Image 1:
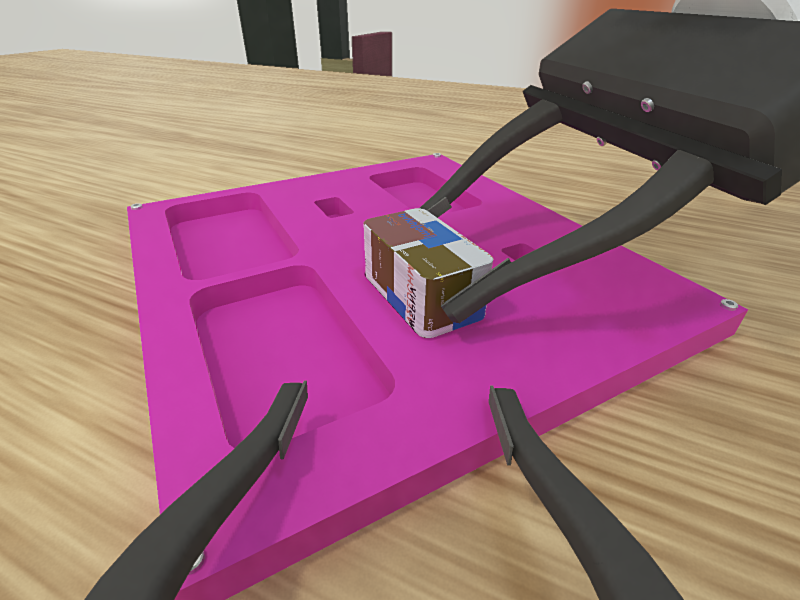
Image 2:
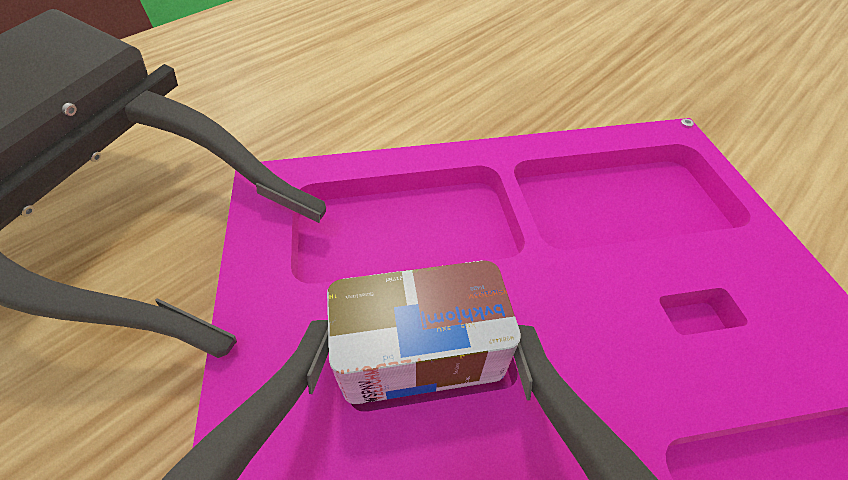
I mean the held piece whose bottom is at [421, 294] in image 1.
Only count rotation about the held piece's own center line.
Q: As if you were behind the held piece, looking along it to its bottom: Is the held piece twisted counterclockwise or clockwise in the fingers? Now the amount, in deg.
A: Counterclockwise, 11°
